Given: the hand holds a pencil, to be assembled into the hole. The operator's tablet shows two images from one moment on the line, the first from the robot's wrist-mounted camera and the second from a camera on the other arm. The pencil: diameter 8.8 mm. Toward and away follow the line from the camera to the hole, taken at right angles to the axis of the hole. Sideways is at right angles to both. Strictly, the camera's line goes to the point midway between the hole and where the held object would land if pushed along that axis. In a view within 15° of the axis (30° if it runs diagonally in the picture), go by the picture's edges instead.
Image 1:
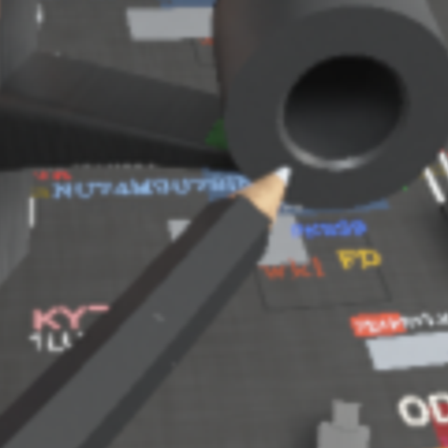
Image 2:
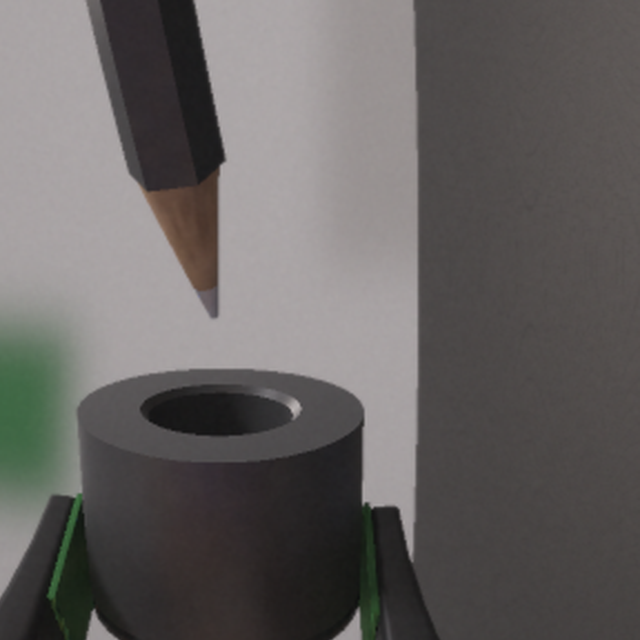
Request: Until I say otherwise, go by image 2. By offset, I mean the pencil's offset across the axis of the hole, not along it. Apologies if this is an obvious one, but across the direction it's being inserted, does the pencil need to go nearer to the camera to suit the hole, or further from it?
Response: further
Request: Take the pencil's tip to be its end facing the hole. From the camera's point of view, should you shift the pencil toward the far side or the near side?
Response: The far side
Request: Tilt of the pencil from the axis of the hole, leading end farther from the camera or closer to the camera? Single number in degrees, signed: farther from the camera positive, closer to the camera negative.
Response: +26
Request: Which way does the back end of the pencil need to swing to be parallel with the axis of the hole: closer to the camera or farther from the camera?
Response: farther
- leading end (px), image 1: (285, 171)
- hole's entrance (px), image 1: (343, 113)
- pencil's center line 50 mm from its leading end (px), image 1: (108, 374)
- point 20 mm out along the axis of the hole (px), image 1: (369, 202)
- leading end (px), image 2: (214, 316)
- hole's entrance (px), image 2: (220, 407)
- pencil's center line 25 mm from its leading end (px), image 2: (156, 80)
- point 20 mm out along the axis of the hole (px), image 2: (218, 232)
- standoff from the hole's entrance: 13 mm
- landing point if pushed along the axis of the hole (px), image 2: (216, 437)
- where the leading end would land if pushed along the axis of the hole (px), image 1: (273, 115)
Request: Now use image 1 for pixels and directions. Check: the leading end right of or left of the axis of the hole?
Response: left
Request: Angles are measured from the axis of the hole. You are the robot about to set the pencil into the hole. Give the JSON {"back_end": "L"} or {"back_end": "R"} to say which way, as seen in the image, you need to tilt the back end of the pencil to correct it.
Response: {"back_end": "R"}
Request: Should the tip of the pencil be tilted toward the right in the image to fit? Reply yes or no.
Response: no
